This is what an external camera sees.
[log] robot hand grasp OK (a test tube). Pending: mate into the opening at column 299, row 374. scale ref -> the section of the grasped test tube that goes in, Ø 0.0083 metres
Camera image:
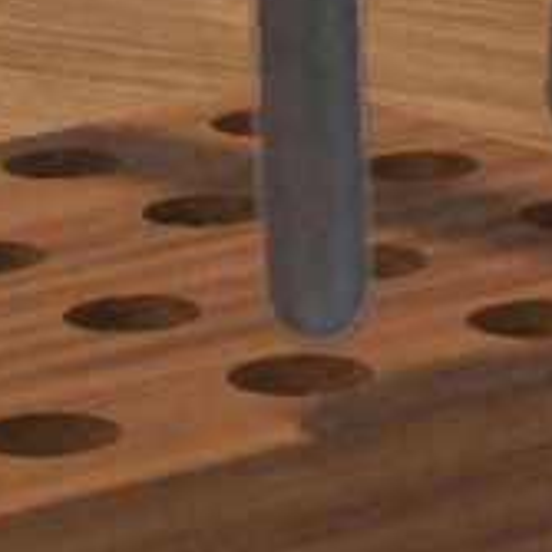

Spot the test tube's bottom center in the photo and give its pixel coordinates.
(318, 346)
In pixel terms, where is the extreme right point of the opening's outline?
(373, 372)
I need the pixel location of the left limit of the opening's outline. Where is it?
(226, 377)
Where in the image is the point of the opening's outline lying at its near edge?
(300, 395)
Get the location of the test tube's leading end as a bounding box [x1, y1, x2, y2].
[292, 339, 344, 354]
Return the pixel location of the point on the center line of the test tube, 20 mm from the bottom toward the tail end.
(309, 78)
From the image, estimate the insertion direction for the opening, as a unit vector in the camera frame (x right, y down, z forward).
[0.05, 0.96, 0.29]
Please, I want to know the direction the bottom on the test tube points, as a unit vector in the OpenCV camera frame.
[0.05, 0.96, 0.29]
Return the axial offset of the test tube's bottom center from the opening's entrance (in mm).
6.1 mm
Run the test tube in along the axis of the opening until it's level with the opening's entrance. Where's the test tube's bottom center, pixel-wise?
(321, 427)
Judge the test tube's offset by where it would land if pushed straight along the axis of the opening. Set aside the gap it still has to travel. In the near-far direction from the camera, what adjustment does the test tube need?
Move it farther from the camera.
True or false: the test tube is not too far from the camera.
True
